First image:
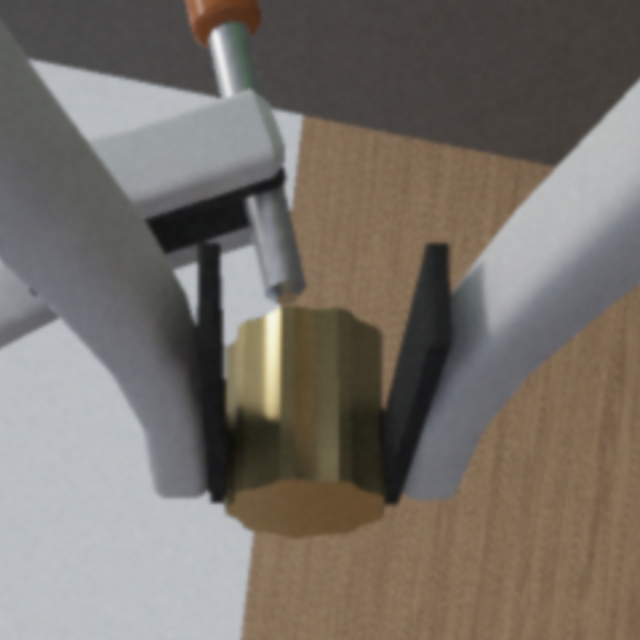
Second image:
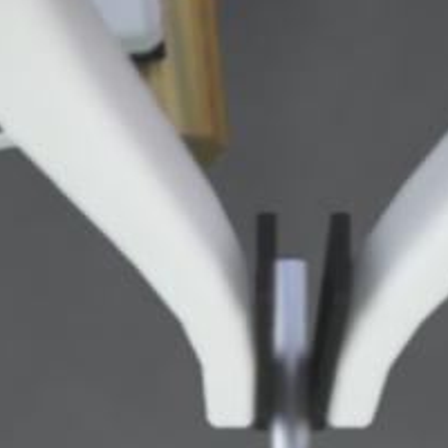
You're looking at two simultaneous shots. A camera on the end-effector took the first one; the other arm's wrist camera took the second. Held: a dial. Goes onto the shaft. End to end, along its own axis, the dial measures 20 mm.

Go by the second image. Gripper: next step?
Swing the dial's rear end 6° right and 12° away from the camera, pivoting on its leading end. Move the dial 17.1 mm right and 1.1 mm away from the camera. Then push it straight on.
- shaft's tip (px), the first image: (287, 298)
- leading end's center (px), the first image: (305, 344)
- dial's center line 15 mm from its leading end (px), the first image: (305, 468)
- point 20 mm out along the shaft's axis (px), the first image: (319, 445)
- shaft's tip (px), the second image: (289, 259)
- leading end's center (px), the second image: (162, 157)
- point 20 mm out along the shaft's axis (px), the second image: (288, 118)
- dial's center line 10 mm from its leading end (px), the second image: (153, 79)
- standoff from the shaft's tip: 13.5 mm
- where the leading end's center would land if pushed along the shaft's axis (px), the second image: (161, 255)
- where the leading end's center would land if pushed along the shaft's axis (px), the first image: (280, 234)
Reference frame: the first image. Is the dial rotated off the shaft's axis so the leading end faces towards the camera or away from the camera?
away
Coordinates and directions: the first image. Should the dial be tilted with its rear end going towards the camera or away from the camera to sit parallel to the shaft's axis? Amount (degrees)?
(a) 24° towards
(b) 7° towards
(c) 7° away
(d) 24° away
c
